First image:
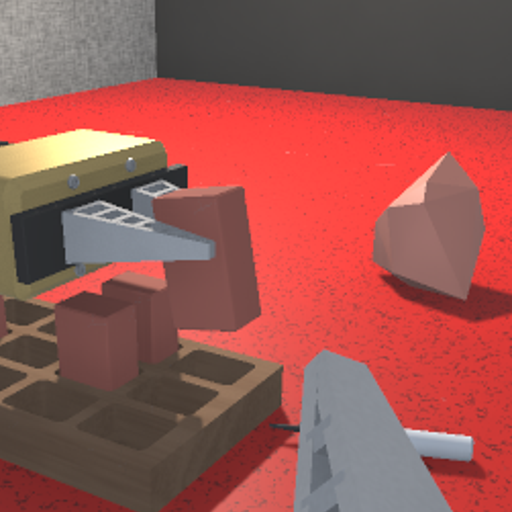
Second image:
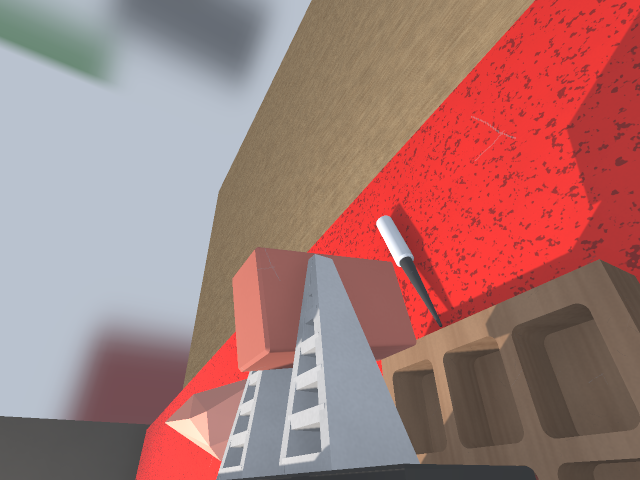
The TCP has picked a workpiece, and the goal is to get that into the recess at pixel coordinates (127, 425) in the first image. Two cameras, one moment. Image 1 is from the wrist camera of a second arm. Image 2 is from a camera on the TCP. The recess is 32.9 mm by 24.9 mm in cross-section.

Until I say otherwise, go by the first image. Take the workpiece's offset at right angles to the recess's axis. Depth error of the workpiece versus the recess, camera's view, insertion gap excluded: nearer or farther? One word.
farther

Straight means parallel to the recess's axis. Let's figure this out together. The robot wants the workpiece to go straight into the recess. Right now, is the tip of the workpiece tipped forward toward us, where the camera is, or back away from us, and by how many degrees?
Forward toward us, 7 degrees.

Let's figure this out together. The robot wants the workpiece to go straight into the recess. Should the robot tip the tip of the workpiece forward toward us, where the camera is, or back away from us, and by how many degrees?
Back away from us, 7 degrees.

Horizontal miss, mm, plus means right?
35.7 mm

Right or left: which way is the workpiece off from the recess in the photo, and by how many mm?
Right, 35.7 mm

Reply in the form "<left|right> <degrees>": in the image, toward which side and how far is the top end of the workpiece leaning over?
left 9
